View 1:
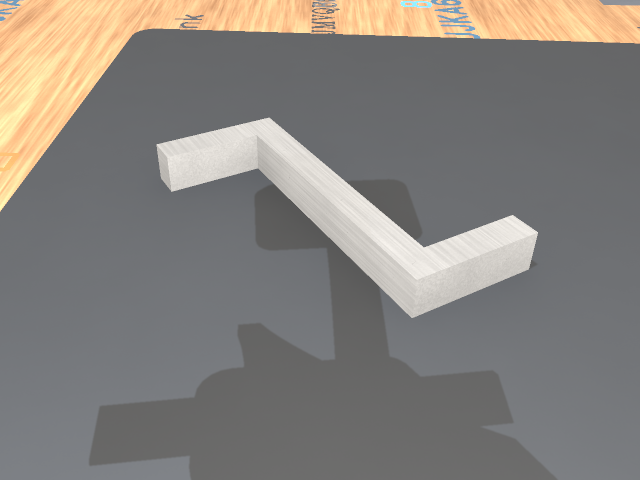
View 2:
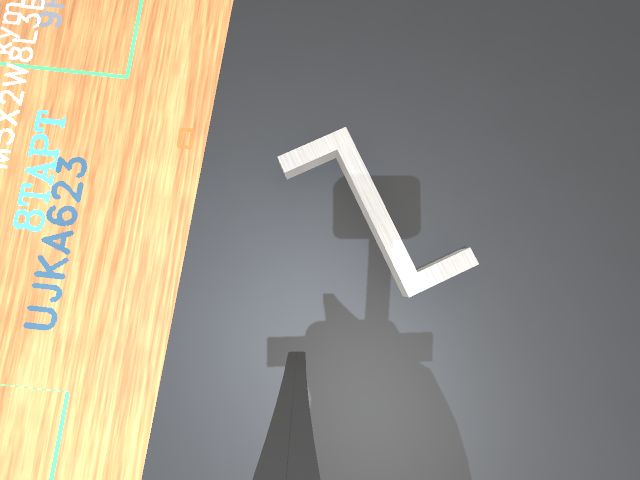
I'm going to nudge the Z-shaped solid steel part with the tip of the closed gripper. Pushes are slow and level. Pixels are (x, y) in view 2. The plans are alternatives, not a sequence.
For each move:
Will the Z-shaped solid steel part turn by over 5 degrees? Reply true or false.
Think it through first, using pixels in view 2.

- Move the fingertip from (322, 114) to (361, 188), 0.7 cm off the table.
Center of mass: (374, 211)
The line of the push goes through the center of mass.
That leaves almost no lever to turn it.
Answer: false

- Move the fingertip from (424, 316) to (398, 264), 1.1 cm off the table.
Center of mass: (374, 211)
Looking along the push, its line passes 0.1 cm left of the center of mass.
That leaves almost no lever to turn it.
Answer: false

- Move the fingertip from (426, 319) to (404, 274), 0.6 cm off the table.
Center of mass: (374, 211)
Looking along the push, its line passes 0.1 cm right of the center of mass.
That leaves almost no lever to turn it.
Answer: false

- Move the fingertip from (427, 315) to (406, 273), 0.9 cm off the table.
Center of mass: (374, 211)
Looking along the push, its line passes 0.2 cm right of the center of mass.
That leaves almost no lever to turn it.
Answer: false

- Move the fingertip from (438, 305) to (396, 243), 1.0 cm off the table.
Center of mass: (374, 211)
The line of the push goes through the center of mass.
That leaves almost no lever to turn it.
Answer: false

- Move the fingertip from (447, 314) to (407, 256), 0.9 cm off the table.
Center of mass: (374, 211)
Looking along the push, its line passes 0.1 cm right of the center of mass.
That leaves almost no lever to turn it.
Answer: false
